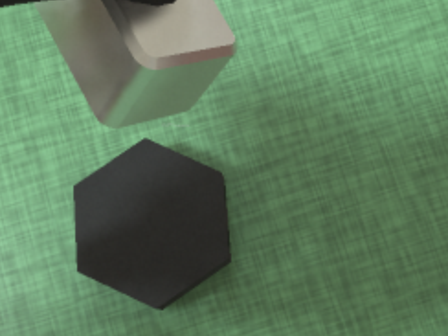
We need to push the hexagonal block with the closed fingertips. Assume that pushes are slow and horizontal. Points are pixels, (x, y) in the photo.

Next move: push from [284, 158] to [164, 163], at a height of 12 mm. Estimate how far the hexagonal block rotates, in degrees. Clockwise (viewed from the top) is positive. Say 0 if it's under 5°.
-28

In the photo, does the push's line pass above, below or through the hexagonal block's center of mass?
Above it

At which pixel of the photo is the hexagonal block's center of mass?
[153, 224]
